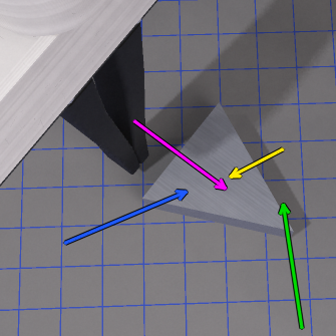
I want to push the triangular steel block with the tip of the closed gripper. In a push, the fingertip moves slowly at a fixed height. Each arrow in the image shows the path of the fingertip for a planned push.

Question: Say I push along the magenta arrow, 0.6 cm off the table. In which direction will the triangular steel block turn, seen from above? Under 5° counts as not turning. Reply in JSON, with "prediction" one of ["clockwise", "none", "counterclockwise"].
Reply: {"prediction": "none"}
